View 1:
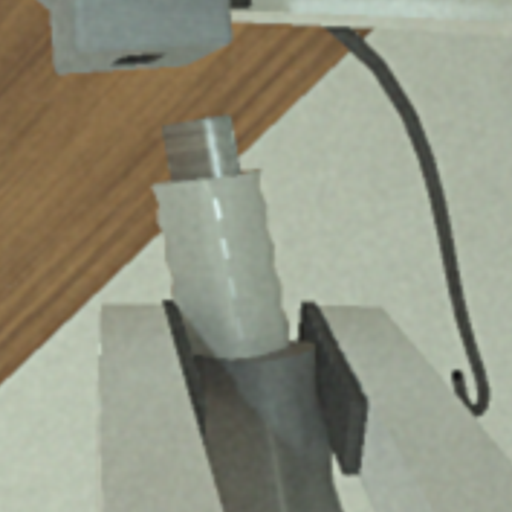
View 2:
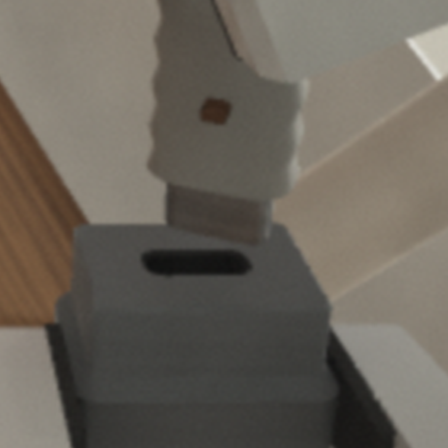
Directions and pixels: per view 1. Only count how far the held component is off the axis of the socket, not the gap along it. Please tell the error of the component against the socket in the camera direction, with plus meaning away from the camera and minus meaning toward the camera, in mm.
+1.1 mm
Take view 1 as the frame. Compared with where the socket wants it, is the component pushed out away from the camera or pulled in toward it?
Pushed out
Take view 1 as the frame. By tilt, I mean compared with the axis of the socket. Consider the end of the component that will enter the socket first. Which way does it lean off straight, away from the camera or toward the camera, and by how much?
Toward the camera, 3°
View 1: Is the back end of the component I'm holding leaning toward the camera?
No.
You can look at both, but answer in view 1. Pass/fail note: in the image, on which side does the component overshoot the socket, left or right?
Right
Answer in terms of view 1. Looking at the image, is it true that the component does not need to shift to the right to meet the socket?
Yes
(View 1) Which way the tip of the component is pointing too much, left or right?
It points too much to the left.
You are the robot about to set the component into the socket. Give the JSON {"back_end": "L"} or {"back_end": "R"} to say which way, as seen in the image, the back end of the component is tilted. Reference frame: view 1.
{"back_end": "R"}
